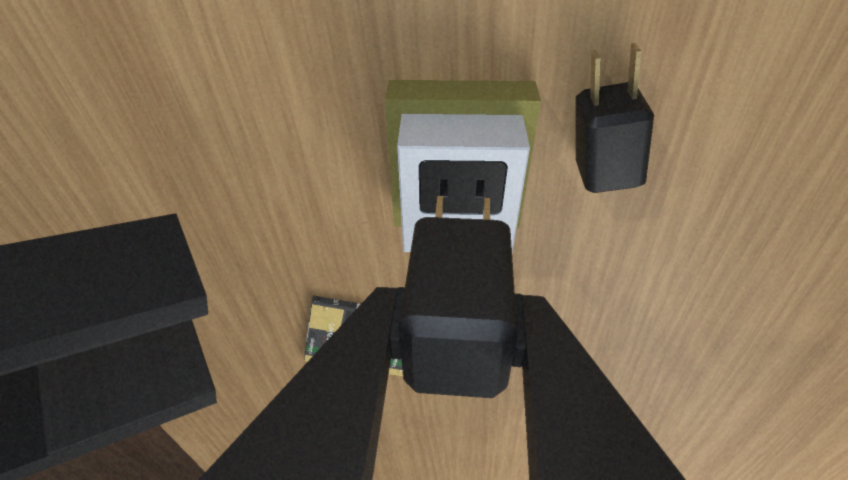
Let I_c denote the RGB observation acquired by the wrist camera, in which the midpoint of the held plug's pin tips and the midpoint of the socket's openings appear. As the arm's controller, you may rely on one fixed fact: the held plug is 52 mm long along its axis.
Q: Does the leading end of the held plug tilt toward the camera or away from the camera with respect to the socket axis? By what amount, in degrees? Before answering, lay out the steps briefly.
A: If it were straight, the held plug would be seen about 40° from end-on
It's seen about 39° from end-on
Its back end leans 40 - 39 = 1° toward the camera, so its leading end points away from the camera
Answer: away, 1°
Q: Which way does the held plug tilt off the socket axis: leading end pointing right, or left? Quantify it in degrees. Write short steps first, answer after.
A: Leading end at (463, 205)
50 mm back along its center line: (456, 361)
If it were straight, that would be at (468, 366)
The difference has a component of 12.7 px left
At about 5.0 px/mm, that's 12.7 / 5.0 = 2.5 mm
Its back end leans asin(2.5 / 50) = 3° that way, so its leading end points right
Answer: right, 3°
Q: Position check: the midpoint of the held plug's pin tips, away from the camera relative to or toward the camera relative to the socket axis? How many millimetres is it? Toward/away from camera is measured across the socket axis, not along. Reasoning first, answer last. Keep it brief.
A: Leading end at (463, 205), socket at (461, 188)
Gap along the axis ≈ 31.5 mm
Pushed straight in, it lands at (460, 142)
Its miss has a component of 46.8 px toward the camera
Scale that way ≈ 2.41 px/mm
Offset = 46.8 / 2.41 = 19.4 mm
Answer: toward, 19.4 mm
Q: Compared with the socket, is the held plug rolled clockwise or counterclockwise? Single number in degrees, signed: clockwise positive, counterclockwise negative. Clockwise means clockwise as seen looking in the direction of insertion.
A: -1
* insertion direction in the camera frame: [0.03, -0.68, 0.73]
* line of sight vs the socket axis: 39°
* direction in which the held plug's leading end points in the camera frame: [0.09, -0.66, 0.75]
